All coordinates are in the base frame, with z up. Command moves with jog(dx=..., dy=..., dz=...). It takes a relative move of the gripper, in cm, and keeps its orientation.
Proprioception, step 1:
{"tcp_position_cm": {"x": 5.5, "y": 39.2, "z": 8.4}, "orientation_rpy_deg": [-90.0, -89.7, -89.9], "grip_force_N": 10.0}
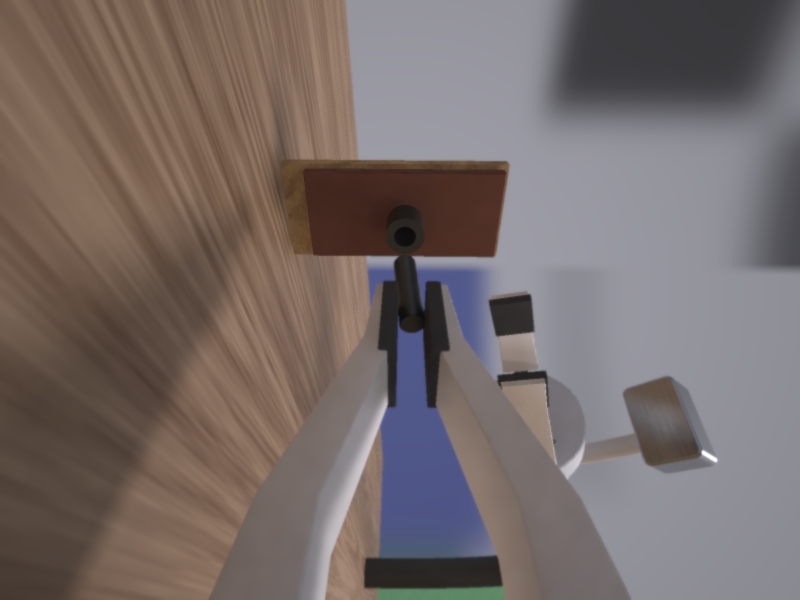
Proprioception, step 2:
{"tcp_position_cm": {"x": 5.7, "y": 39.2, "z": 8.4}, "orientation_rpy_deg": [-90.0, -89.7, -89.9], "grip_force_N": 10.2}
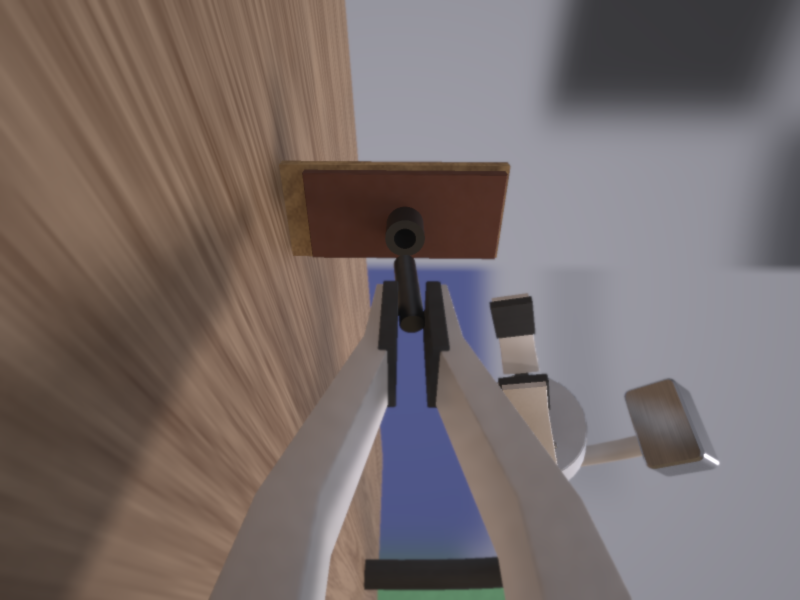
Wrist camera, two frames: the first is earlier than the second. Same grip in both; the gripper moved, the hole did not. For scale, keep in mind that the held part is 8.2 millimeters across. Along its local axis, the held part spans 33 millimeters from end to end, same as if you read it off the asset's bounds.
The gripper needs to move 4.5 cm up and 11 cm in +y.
jog(dx=0.0, dy=11.0, dz=4.5)

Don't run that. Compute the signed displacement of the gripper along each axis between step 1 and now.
{"x": 0.2, "y": 0.0, "z": 0.0}

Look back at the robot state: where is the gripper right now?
{"x": 5.7, "y": 39.2, "z": 8.4}
